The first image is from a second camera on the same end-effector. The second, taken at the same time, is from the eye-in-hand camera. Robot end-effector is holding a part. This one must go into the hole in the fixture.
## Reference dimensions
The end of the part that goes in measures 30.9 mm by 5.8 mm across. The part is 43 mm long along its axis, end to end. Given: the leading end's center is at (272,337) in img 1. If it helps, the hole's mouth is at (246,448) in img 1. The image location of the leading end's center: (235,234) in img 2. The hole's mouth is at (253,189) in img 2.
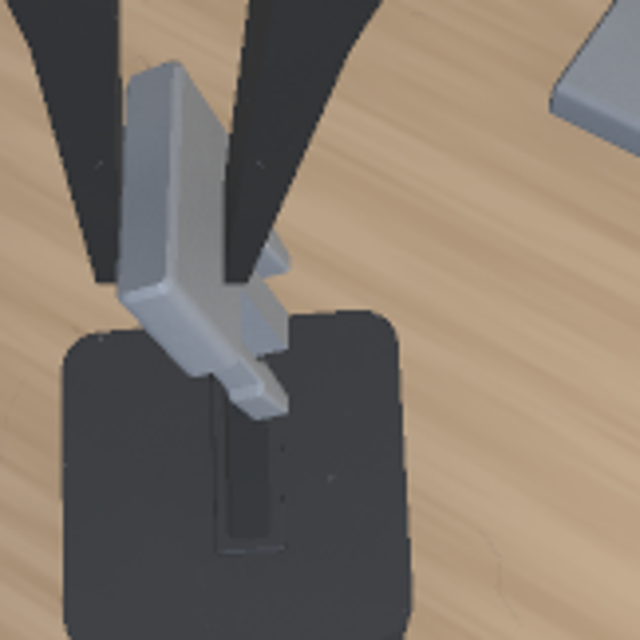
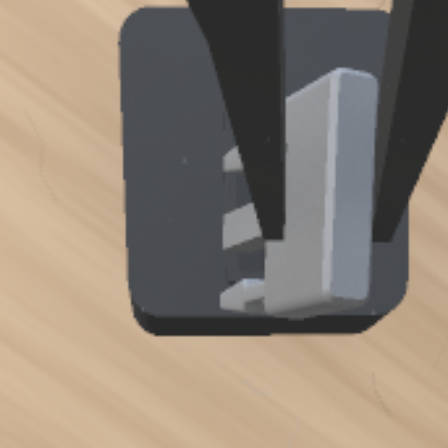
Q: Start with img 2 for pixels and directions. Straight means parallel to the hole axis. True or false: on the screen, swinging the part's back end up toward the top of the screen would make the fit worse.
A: False
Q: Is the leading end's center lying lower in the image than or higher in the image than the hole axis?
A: lower
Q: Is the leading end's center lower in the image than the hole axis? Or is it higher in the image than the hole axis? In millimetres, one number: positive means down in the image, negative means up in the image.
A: 12.0
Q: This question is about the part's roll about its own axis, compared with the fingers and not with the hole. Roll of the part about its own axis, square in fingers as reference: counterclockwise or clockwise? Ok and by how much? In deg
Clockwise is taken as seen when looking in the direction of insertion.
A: clockwise, 1°
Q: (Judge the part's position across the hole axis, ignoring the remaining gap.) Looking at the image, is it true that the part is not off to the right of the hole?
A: Yes
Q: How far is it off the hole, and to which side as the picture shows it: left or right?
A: 4.6 mm to the left
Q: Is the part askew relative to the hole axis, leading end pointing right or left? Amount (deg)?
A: left, 21°
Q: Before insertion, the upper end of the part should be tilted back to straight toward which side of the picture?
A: Left
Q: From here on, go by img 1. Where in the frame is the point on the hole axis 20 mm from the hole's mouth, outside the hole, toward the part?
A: (242,392)
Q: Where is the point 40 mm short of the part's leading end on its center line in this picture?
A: (157,191)
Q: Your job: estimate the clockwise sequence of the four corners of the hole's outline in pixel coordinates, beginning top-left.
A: (222,362), (264,359), (271,537), (228,540)
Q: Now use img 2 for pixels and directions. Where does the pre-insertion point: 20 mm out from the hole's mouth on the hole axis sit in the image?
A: (262,160)
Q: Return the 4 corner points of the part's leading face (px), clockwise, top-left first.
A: (223,154), (251,159), (247,311), (220,309)
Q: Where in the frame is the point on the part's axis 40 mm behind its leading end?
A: (342,192)
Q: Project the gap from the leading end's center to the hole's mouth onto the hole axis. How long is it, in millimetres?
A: 14.7 mm
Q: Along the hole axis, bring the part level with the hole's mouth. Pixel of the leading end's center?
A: (231,250)
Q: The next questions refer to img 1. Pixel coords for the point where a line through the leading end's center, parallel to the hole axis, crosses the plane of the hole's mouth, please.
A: (273,381)
